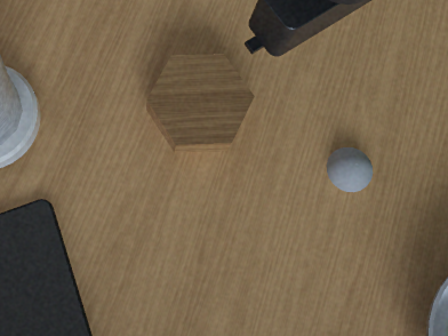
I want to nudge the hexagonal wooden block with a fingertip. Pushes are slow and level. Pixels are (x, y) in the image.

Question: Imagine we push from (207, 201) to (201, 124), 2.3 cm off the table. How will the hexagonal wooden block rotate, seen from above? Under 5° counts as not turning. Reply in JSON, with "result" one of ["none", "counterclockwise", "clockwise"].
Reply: {"result": "none"}
